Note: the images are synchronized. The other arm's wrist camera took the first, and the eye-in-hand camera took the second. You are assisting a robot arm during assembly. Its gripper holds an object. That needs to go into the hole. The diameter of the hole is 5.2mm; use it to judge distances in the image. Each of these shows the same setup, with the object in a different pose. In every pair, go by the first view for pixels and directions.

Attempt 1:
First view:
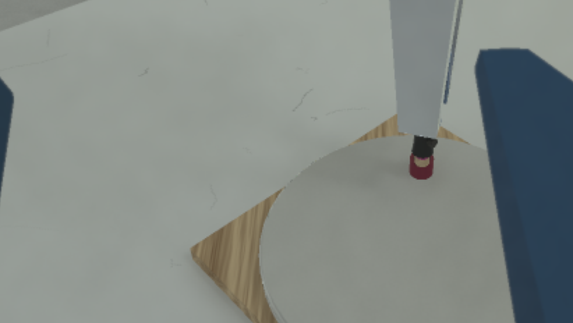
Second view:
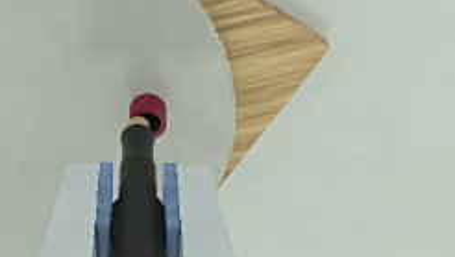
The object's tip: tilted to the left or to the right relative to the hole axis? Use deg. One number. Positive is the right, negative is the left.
0
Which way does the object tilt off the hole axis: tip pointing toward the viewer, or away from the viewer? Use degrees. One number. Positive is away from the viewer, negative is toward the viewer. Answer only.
0
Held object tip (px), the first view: (421, 162)
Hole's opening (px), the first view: (421, 158)
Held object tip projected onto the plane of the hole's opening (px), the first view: (421, 162)
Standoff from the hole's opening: 0.2 mm

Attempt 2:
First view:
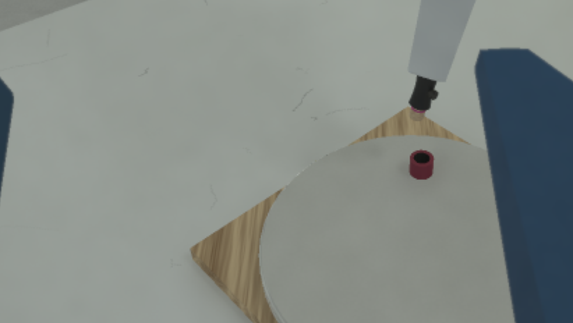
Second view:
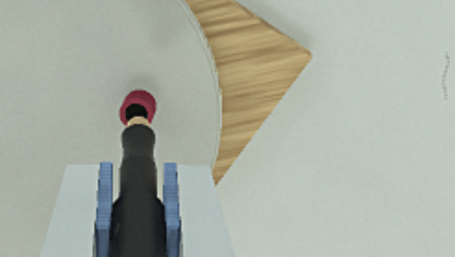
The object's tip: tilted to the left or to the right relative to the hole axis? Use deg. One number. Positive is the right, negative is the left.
-11
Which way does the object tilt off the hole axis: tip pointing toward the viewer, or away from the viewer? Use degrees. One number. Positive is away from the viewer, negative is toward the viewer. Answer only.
-6
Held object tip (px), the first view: (416, 117)
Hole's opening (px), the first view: (421, 158)
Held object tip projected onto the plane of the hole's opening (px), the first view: (414, 151)
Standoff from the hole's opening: 14.4 mm

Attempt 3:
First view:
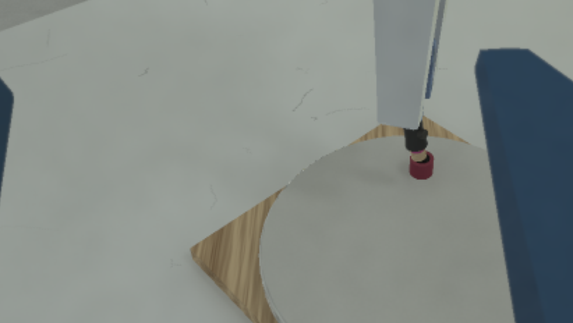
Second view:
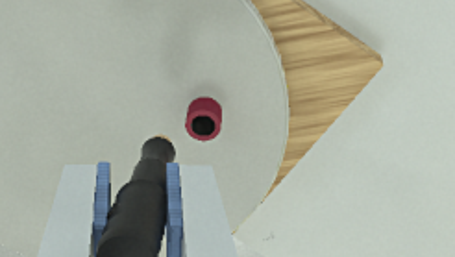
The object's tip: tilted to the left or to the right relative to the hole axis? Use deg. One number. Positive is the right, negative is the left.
11
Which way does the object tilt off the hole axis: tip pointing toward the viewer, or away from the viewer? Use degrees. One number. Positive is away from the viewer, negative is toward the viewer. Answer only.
-2
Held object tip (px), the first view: (418, 156)
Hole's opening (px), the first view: (421, 158)
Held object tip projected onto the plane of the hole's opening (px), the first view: (417, 175)
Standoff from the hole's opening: 8.1 mm

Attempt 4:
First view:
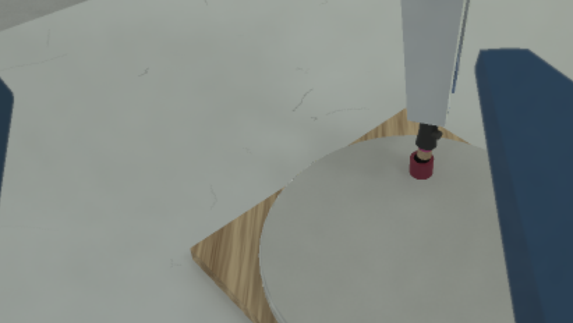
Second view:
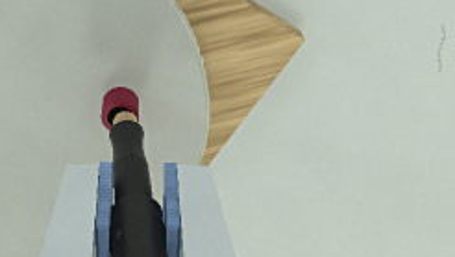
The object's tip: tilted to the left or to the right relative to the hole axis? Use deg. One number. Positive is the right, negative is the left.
-4
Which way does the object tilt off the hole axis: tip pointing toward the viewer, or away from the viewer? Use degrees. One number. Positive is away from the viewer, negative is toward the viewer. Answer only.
-4
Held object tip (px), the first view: (424, 155)
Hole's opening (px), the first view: (421, 158)
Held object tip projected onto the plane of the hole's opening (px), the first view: (424, 156)
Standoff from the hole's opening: 0.4 mm

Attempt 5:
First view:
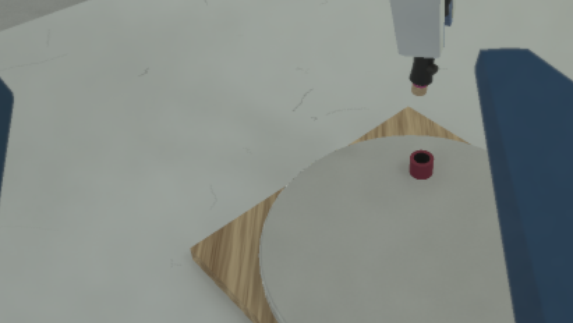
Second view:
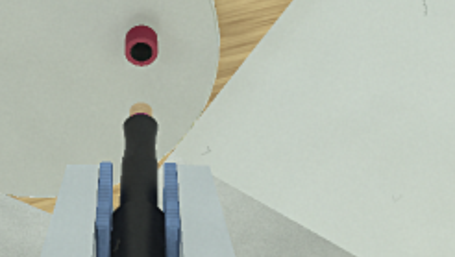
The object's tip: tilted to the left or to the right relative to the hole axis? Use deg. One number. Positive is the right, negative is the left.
-5
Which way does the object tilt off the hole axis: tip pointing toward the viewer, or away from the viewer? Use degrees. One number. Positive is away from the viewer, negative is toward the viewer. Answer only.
2
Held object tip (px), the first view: (418, 91)
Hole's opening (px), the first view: (421, 158)
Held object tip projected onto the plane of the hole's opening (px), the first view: (415, 156)
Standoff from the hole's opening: 26.5 mm

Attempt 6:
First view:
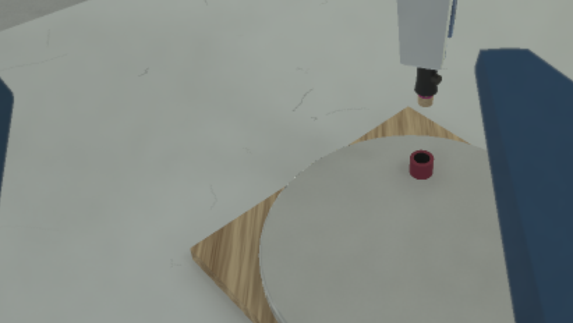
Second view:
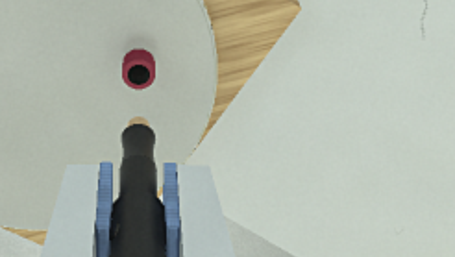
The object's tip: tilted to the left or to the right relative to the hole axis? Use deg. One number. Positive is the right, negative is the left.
0
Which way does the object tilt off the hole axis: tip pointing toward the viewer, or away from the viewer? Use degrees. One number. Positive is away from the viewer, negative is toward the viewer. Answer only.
0
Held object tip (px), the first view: (425, 102)
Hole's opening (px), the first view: (421, 158)
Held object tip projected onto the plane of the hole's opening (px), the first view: (421, 158)
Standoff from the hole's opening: 22.7 mm
